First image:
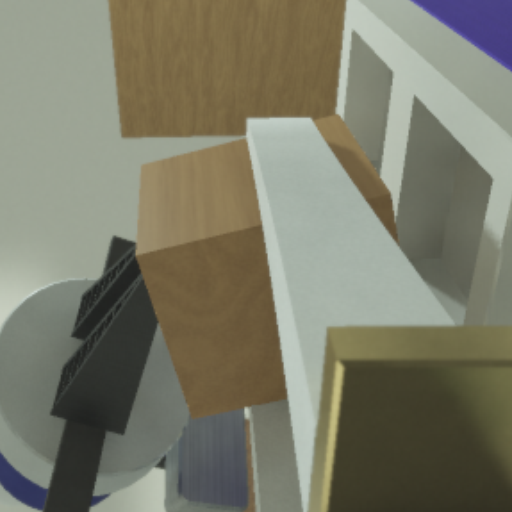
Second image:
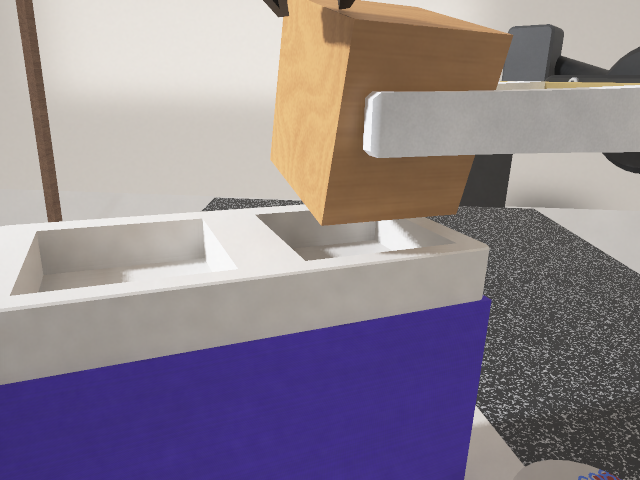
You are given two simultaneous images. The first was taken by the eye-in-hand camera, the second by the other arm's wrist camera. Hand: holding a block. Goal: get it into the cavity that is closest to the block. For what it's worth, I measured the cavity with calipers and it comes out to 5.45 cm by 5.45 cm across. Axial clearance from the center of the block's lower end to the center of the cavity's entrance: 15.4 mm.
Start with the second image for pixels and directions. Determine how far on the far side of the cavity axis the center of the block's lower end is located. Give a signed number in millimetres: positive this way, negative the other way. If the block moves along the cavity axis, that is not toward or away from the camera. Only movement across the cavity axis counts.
1.4
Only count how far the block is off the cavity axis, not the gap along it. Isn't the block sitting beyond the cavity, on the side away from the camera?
Yes
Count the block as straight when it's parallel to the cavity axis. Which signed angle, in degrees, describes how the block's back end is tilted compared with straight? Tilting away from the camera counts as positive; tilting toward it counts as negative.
-13°
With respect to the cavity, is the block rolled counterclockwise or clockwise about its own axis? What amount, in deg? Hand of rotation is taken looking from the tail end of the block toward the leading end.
counterclockwise, 1°
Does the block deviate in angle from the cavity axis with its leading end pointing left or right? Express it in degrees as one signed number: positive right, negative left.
-7
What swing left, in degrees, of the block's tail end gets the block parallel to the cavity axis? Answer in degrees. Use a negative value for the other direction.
7
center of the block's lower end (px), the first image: [376, 234]
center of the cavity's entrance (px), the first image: [431, 227]
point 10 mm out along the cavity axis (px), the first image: [393, 227]
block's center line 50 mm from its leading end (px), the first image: [189, 278]
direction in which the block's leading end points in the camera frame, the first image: [0.96, -0.24, -0.11]
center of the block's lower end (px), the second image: [358, 185]
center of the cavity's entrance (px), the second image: [348, 227]
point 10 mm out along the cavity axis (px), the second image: [349, 200]
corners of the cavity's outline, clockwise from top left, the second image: [254, 214], [376, 205], [456, 243], [305, 261]
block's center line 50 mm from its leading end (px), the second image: [387, 36]
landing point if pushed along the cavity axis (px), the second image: [355, 227]
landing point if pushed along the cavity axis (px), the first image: [435, 233]
